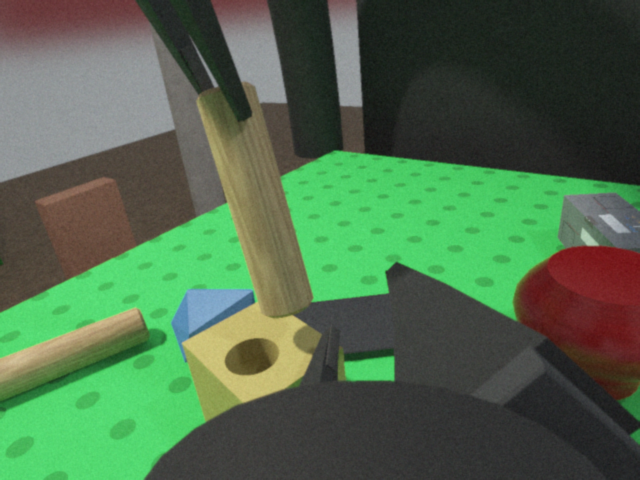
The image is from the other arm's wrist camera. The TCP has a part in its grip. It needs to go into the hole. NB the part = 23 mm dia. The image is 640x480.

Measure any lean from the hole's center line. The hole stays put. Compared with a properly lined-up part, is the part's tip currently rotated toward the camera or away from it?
The tip is rotated 16° toward the camera.
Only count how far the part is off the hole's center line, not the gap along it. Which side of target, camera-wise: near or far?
Far.
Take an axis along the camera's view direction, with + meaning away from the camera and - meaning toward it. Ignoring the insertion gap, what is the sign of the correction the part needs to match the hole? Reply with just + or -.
-
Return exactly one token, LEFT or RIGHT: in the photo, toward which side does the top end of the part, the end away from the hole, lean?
LEFT
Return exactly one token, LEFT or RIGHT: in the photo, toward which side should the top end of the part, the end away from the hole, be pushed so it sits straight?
RIGHT
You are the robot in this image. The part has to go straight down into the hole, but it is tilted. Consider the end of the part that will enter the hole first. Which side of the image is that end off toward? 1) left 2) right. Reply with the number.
2
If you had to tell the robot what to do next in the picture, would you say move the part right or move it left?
I'd say move it left.
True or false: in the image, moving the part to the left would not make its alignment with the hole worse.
True
